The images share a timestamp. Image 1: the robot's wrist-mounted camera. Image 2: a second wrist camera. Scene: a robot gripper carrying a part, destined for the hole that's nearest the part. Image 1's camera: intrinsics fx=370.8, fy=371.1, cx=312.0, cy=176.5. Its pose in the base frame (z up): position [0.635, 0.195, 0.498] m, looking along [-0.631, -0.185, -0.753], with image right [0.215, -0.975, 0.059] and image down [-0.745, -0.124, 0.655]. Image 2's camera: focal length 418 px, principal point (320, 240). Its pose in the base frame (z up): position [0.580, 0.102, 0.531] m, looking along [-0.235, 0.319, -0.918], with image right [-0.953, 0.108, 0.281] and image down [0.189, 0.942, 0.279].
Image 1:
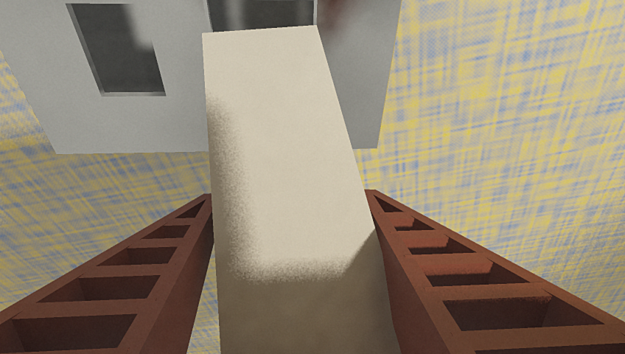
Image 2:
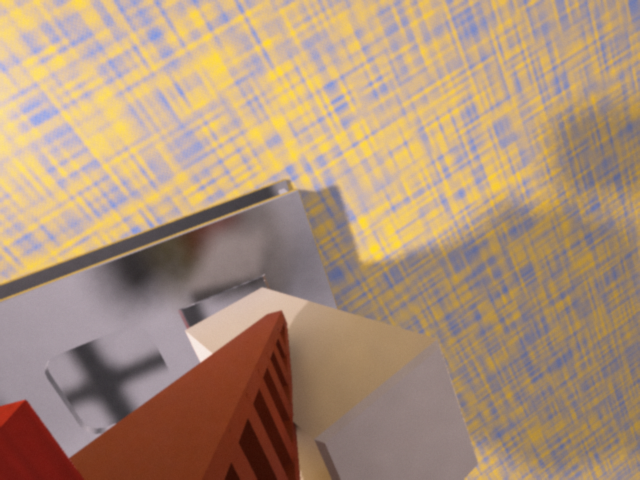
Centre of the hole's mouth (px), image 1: (264, 53)
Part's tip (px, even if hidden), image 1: (263, 69)
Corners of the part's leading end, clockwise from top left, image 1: (206, 33), (311, 26), (306, 97), (222, 105)
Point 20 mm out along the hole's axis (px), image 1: (261, 77)
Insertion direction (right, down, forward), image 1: [-0.06, -0.66, 0.75]
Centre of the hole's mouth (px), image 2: (238, 328)
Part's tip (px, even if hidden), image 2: (241, 344)
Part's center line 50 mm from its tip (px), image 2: (300, 382)
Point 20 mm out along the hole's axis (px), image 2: (243, 352)
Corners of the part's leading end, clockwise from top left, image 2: (188, 330), (259, 290), (287, 355), (222, 399)
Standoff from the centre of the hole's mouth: 0.0134 m
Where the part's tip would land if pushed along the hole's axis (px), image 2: (238, 328)
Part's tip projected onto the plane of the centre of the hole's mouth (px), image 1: (264, 53)

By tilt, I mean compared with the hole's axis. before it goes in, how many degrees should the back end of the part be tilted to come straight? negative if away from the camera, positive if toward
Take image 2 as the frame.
-12°

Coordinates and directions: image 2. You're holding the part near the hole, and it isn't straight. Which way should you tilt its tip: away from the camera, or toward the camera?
toward

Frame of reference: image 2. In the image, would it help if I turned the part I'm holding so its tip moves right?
Yes

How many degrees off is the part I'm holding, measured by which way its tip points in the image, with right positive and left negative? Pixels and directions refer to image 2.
-17°

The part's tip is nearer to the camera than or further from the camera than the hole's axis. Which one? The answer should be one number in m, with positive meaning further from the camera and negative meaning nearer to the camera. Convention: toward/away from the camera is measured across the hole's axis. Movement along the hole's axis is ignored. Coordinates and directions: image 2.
-0.0002
